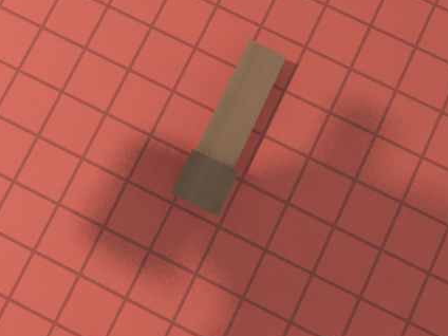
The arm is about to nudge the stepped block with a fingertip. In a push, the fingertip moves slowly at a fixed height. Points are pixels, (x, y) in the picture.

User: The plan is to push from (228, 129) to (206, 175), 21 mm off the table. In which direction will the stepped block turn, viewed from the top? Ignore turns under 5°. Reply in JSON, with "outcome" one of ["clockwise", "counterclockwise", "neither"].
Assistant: {"outcome": "neither"}

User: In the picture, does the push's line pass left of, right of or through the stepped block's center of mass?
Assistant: Through it

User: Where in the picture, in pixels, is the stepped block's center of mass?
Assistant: (220, 147)

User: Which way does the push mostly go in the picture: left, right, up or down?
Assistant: down
